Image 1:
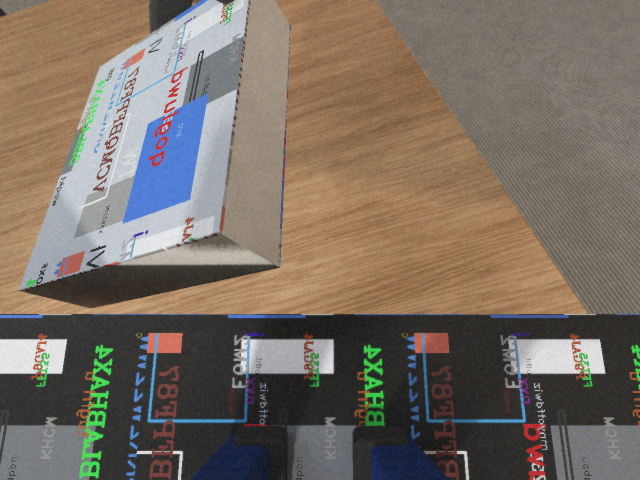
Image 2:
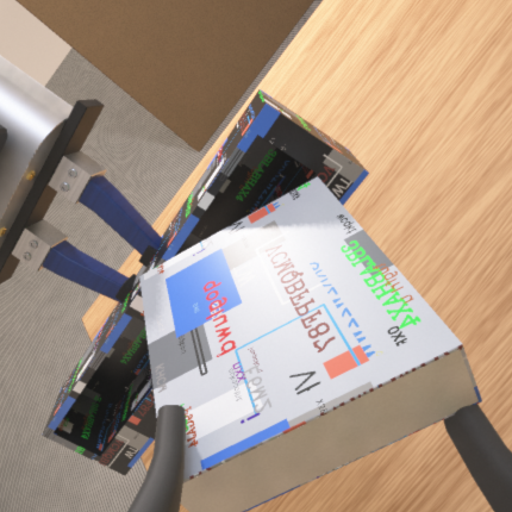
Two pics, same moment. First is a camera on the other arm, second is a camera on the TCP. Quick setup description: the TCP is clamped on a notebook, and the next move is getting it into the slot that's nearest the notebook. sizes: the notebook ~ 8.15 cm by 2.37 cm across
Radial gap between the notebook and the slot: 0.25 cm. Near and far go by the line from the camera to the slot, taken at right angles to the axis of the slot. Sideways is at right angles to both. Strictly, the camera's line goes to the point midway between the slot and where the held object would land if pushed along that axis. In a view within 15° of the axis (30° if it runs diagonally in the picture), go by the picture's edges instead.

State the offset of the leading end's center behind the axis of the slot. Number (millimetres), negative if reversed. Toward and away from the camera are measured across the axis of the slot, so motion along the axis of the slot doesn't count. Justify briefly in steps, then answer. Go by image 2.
Image 2: leading end at (238, 248), slot at (226, 237)
Image 1: leading end at (139, 280), slot at (135, 316)
Let g be the gap along the axis, d the offset away from image 2's camera, and s the offset to the right in image 2
s ≈ 4.8 mm
In image 2 it looks 4.7 mm out along the axis: 0.39 g + 0.92 d - 0.02 s = 4.7
In image 1 it looks 10.2 mm out along the axis: 1.0 g - 0.02 s = 10.2
Solving: g = 10.3 mm, d = 0.8 mm
Answer: 0.8

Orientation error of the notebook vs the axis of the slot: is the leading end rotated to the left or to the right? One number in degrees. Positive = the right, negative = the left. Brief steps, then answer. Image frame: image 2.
Leading end at (238, 248)
50 mm back along its center line: (271, 324)
If it were straight, that would be at (243, 310)
The difference has a component of 27.8 px to the right
At about 3.03 px/mm, that's 27.8 / 3.03 = 9.2 mm
Its tail end leans asin(9.2 / 50) = 11° that way, so its leading end points to the left
Answer: -11

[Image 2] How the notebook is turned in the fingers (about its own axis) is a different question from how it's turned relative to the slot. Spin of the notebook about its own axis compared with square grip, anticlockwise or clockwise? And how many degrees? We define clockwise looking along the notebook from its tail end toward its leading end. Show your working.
Across its leading end, its midline runs from (154, 295) to (328, 199)
Square in the fingers, that would run from (140, 260) to (334, 237)
So it's rolled about 27° anticlockwise
Answer: anticlockwise, 27 degrees

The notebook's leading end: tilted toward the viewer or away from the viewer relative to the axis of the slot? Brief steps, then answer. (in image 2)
Leading end at (238, 248)
50 mm back along its center line: (271, 324)
If it were straight, that would be at (243, 310)
The difference has a component of 16.8 px away from the viewer
At about 2.58 px/mm, that's 16.8 / 2.58 = 6.5 mm
Its tail end leans asin(6.5 / 50) = 7° that way, so its leading end points toward the viewer
Answer: toward

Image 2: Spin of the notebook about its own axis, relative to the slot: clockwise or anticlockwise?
clockwise

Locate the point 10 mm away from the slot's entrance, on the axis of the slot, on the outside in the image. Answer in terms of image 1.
(139, 279)

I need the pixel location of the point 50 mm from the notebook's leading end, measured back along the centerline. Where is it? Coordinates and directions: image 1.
(169, 144)

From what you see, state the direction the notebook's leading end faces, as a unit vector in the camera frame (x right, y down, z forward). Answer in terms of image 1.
[0.01, 0.90, -0.44]

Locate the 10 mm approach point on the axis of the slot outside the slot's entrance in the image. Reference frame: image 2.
(227, 247)

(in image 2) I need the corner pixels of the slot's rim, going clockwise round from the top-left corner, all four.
(257, 134), (316, 173), (200, 324), (147, 294)

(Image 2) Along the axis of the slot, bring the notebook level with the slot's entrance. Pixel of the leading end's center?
(238, 239)

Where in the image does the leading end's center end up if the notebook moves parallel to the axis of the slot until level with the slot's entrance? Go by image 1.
(135, 316)

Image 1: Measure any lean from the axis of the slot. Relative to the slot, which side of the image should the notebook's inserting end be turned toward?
Right

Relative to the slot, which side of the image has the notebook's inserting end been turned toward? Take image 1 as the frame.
Left

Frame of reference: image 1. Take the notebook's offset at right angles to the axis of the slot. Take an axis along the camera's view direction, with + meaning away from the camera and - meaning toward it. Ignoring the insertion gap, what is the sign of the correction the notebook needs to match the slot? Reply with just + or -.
-

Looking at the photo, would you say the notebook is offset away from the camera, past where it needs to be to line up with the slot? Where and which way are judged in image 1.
Yes
